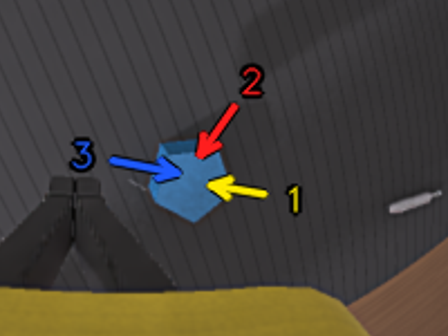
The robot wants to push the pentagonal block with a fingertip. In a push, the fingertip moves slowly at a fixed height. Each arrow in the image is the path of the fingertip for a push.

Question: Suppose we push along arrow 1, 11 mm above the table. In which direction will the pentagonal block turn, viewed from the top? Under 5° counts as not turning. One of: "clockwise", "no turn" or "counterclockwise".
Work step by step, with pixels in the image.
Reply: The push goes from (264, 194) to (211, 185).
In the image, it goes mostly left.
The center of mass is at (189, 177).
The push's line passes through the center of mass.
Pushing left, through the center of mass, slides it with almost no turn.
Answer: no turn
